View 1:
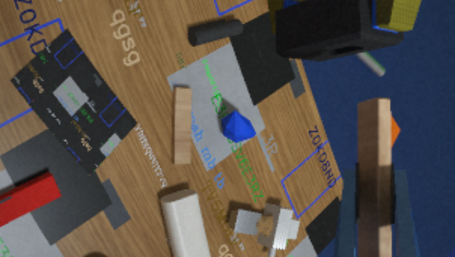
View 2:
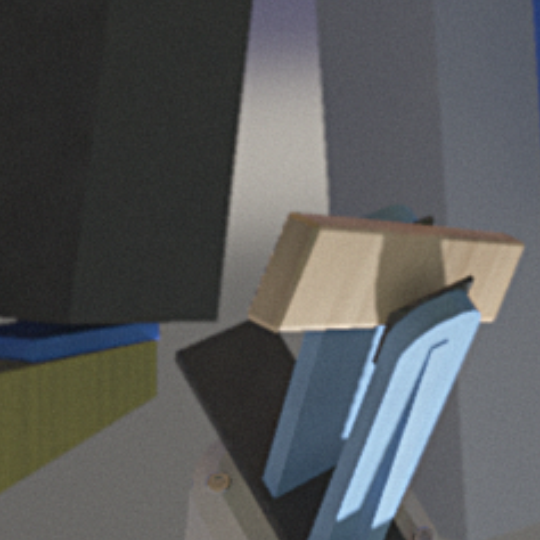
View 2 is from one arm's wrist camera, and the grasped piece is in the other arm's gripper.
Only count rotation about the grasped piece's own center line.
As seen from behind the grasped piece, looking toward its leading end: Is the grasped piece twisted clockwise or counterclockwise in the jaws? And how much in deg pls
Clockwise, 29°
